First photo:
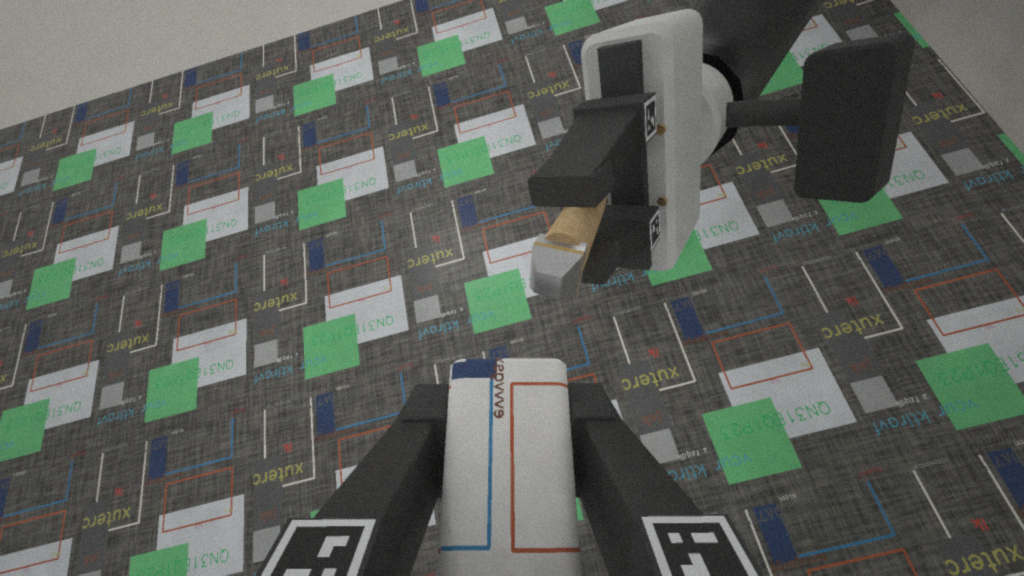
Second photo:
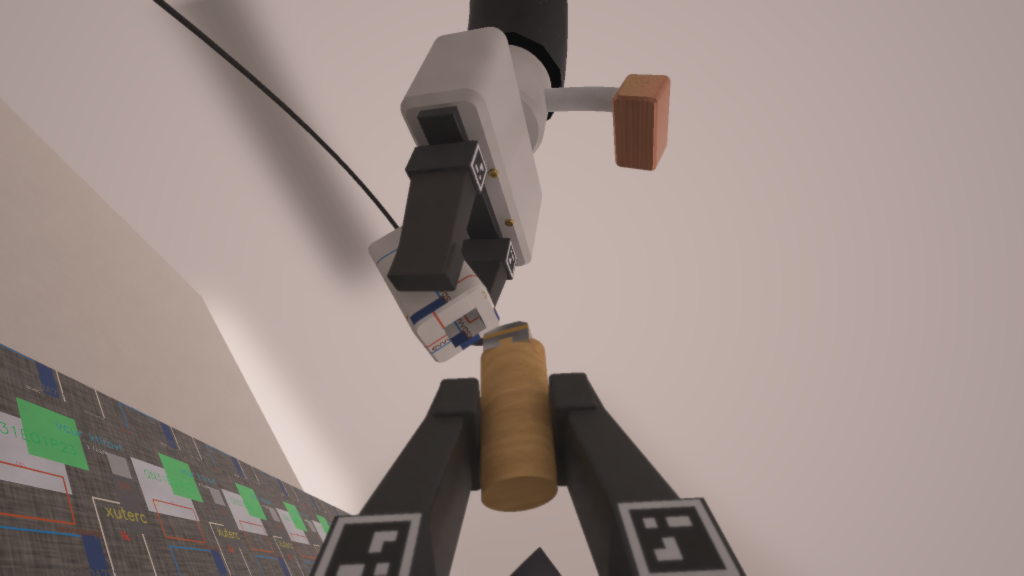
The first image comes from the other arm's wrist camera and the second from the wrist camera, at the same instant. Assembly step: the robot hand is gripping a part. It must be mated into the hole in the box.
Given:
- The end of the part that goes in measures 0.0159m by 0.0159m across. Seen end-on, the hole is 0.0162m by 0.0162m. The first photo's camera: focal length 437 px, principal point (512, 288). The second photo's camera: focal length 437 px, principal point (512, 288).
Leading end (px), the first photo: (547, 285)
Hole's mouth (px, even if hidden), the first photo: (500, 375)
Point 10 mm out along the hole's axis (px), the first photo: (500, 344)
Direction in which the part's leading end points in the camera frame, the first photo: [-0.33, 0.54, -0.77]
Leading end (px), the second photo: (511, 332)
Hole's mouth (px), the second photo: (465, 328)
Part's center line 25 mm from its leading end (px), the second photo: (513, 379)
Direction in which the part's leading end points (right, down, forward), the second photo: [-0.03, -0.52, 0.85]
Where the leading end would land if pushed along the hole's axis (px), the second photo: (481, 292)
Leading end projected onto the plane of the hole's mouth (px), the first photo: (552, 360)
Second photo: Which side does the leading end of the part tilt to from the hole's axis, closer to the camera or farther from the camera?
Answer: Farther
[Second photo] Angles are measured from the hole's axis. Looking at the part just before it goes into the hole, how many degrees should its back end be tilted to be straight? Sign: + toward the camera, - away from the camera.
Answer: -24°
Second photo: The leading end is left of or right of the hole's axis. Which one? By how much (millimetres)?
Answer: 13.8 mm right
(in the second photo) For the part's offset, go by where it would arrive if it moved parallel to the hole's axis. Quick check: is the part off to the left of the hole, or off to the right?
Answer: It's off to the right.
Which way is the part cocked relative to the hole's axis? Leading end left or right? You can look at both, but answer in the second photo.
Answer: Right
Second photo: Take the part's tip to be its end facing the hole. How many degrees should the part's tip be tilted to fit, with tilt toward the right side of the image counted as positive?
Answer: -21°
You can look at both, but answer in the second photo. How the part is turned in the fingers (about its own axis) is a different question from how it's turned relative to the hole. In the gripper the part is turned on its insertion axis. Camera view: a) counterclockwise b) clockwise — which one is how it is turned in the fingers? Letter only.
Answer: a
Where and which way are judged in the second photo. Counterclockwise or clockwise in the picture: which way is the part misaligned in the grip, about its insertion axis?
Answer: counterclockwise
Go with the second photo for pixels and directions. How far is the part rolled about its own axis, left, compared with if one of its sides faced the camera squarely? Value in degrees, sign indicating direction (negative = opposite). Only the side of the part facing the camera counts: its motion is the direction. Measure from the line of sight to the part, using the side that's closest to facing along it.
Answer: +15
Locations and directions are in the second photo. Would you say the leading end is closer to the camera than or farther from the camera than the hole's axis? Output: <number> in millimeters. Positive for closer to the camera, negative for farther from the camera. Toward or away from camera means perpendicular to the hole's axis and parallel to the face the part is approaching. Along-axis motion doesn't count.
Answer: +13.4
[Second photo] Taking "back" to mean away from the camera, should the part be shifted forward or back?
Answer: back
